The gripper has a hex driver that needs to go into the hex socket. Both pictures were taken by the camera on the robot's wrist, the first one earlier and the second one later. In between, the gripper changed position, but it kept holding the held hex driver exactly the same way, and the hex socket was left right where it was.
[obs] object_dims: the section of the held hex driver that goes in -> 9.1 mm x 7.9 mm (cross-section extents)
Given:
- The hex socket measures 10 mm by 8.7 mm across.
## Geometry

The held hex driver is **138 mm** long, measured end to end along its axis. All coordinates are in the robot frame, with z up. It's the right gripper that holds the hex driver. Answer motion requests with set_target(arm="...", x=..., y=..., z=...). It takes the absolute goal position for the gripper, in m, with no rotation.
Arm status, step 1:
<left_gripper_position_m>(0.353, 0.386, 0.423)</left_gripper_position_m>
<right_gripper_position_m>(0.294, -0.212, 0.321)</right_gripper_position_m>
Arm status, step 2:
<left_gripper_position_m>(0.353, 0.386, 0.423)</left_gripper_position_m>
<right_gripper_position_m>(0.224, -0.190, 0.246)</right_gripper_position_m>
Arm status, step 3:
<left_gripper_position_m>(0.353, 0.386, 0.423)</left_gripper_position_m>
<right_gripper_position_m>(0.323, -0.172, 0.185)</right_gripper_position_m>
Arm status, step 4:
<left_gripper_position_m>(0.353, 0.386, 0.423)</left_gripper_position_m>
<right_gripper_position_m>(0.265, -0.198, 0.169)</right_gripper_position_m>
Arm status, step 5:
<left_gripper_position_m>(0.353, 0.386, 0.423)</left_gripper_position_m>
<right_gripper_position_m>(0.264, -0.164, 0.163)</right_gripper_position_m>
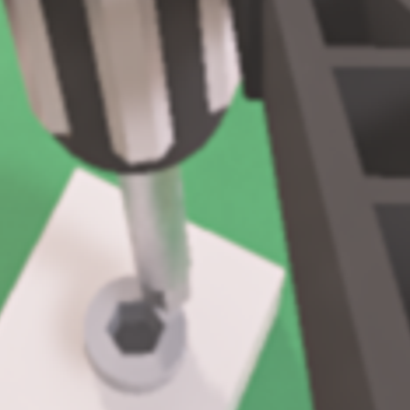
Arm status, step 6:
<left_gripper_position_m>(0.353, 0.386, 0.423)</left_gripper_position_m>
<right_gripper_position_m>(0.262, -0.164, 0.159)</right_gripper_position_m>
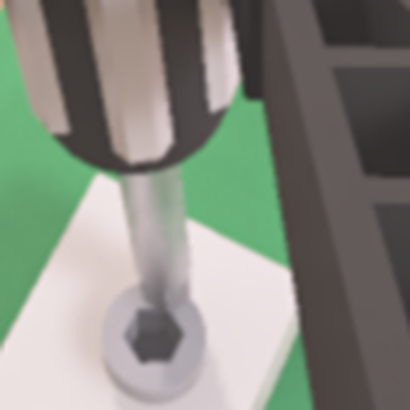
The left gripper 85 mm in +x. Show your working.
Now at (0.353, 0.386, 0.423)
Move by (0.085, 0.000, 0.000)
x: 0.353 + 0.085 = 0.438
y: 0.386 + 0.000 = 0.386
z: 0.423 + 0.000 = 0.423
=> set_target(arm="left", x=0.438, y=0.386, z=0.423)

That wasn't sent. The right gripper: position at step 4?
(0.265, -0.198, 0.169)
